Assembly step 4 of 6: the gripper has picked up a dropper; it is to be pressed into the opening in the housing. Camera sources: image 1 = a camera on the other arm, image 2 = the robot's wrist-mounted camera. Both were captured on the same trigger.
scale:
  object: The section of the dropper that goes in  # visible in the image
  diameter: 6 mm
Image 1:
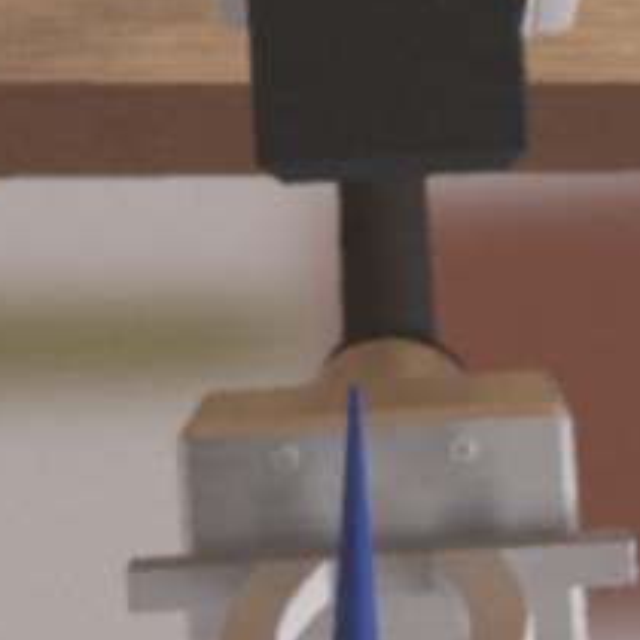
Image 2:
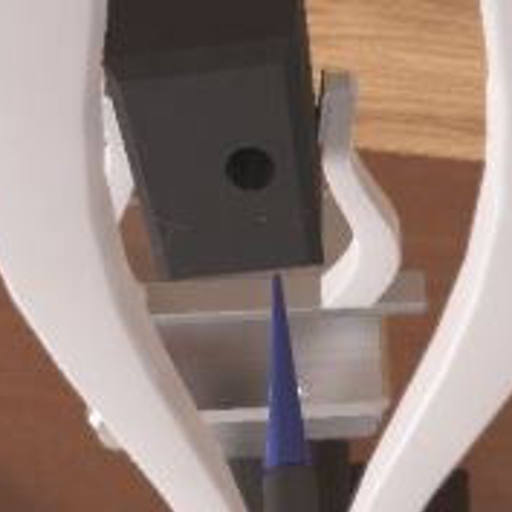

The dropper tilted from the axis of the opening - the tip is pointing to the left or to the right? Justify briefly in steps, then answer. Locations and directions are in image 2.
Tip at (276, 276)
30 mm back along its center line: (288, 459)
If it were straight, that would be at (276, 436)
The difference has a component of 12.8 px to the right
At about 7.39 px/mm, that's 12.8 / 7.39 = 1.7 mm
Its tail end leans asin(1.7 / 30) = 3° that way, so its tip points to the left
Answer: Left
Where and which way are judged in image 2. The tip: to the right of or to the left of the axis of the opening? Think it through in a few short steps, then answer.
Tip at (276, 276), opening at (250, 169)
Gap along the axis ≈ 25.6 mm
Pushed straight in, it lands at (276, 159)
Its miss has a component of 26.5 px to the right
Scale that way ≈ 6.38 px/mm
Offset = 26.5 / 6.38 = 4.2 mm
Answer: Right
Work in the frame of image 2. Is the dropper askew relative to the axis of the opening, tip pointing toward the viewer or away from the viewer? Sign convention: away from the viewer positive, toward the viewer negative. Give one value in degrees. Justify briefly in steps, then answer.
Tip at (276, 276)
30 mm back along its center line: (288, 459)
If it were straight, that would be at (276, 436)
The difference has a component of 25.8 px away from the viewer
At about 4.94 px/mm, that's 25.8 / 4.94 = 5.2 mm
Its tail end leans asin(5.2 / 30) = 10° that way, so its tip points toward the viewer
Answer: -10
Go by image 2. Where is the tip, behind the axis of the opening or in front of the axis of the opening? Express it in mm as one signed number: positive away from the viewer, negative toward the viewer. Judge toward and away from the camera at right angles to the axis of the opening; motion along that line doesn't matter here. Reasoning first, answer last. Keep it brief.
Image 2: tip at (276, 276), opening at (250, 169)
Image 1: tip at (354, 385), opening at (375, 176)
Let g be the gap along the axis, d the offset away from image 2's camera, and s the offset to the right in image 2
s ≈ 4.2 mm
In image 2 it looks 13.9 mm out along the axis: 0.6 g + 0.8 d - 0.01 s = 13.9
In image 1 it looks 25.5 mm out along the axis: 1.0 g + 0.02 d = 25.5
Solving: g = 25.5 mm, d = -1.7 mm
Answer: -1.7
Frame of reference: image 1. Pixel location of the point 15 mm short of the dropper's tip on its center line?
(355, 514)
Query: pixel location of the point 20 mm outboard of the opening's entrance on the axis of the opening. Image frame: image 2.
(248, 258)
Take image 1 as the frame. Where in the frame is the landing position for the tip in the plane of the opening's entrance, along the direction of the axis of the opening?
(341, 177)
